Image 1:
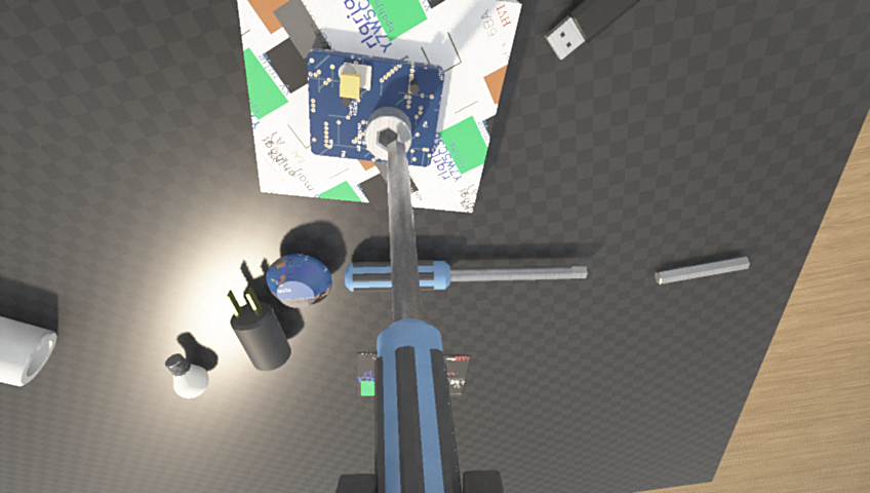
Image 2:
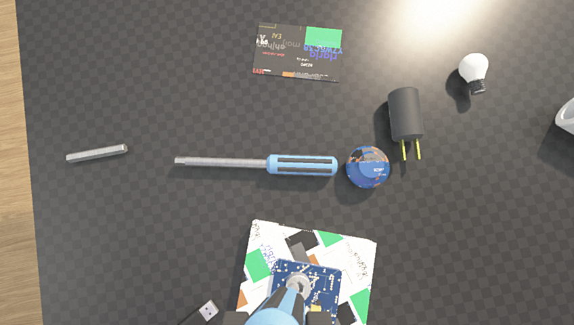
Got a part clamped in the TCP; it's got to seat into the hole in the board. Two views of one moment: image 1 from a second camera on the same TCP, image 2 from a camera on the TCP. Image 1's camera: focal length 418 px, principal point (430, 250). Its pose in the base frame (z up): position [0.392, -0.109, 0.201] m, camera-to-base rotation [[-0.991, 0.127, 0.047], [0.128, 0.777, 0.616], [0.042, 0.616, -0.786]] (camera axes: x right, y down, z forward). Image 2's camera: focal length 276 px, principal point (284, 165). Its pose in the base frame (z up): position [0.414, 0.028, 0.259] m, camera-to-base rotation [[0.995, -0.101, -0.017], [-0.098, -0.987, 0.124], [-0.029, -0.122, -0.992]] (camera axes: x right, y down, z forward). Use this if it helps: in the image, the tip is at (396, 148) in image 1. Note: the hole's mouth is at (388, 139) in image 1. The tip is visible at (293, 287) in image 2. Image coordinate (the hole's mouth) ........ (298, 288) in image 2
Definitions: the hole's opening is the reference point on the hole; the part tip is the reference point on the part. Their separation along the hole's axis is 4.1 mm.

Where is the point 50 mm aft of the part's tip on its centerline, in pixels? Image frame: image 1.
(402, 237)
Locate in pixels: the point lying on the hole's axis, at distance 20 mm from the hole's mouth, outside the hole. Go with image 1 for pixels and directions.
(386, 160)
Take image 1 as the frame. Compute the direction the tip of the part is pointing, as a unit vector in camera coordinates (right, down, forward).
[-0.09, -0.75, 0.65]
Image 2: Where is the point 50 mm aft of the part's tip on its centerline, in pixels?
(290, 296)
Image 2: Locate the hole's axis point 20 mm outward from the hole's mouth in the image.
(298, 297)
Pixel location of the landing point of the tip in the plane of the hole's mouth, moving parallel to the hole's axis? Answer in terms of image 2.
(293, 285)
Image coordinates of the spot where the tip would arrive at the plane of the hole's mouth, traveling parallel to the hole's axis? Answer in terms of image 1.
(396, 143)
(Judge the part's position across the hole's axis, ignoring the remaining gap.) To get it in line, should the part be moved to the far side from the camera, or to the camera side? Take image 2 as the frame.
To the far side from the camera, 2 mm.
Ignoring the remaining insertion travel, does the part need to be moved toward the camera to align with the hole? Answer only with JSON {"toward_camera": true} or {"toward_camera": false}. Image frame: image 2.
{"toward_camera": false}
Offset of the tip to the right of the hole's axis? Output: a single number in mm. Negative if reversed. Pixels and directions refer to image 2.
-3
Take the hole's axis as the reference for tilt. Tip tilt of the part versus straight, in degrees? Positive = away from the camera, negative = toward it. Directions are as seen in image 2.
+11.4°
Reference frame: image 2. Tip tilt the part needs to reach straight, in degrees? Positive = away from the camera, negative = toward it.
-11.4°
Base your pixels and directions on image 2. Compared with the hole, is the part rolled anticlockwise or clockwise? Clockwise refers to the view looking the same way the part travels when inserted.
anticlockwise
